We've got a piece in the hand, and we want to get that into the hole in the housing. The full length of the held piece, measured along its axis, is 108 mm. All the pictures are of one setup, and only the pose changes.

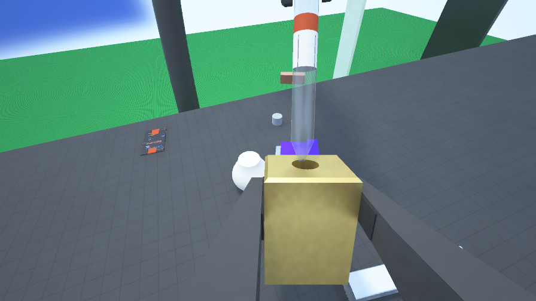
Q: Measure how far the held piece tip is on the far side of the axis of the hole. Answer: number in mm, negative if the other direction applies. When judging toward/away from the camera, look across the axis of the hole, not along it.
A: 0.3
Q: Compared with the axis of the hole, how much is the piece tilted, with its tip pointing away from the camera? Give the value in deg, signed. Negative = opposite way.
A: -10
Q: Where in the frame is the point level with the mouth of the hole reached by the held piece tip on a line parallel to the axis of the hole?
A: (301, 163)
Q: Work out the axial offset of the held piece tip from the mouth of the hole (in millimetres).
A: 1.6

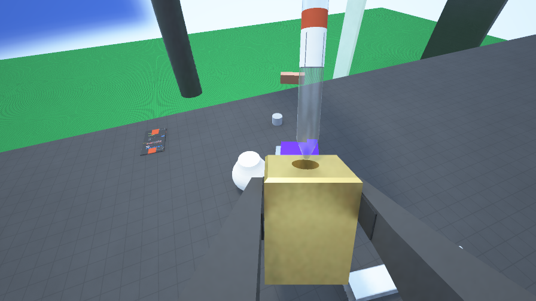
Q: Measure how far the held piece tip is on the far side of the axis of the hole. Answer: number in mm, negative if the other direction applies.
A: 7.0
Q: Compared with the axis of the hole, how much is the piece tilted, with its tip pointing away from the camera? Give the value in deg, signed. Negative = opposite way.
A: 0
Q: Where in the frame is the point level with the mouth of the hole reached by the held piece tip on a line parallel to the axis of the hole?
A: (306, 160)
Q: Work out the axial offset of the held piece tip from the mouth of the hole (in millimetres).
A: 1.6
